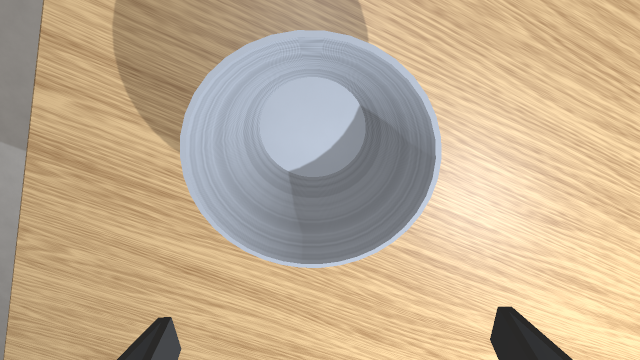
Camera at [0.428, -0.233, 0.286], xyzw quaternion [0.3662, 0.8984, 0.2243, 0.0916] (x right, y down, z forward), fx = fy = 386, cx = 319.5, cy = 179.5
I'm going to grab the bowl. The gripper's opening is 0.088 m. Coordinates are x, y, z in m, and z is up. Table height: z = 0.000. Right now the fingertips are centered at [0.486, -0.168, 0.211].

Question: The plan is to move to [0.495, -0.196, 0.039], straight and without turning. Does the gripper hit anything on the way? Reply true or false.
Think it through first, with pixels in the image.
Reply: Path of the gripper's tip: [333, 328] to [285, 100]
Height above the table: 0.211 m to 0.039 m
After 0.154 m, a finger hits the bowl at [209, 106].
Answer: true

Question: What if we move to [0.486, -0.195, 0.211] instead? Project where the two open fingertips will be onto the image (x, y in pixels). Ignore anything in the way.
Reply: [92, 282] and [436, 270]

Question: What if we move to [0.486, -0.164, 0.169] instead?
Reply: [222, 247] and [455, 239]

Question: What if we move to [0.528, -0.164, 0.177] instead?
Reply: [150, 320] and [372, 313]

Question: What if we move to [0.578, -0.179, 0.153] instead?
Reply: [84, 316] and [266, 310]

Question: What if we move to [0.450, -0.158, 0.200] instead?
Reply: [293, 258] and [608, 248]

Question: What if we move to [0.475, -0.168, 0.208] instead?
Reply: [201, 307] and [522, 297]
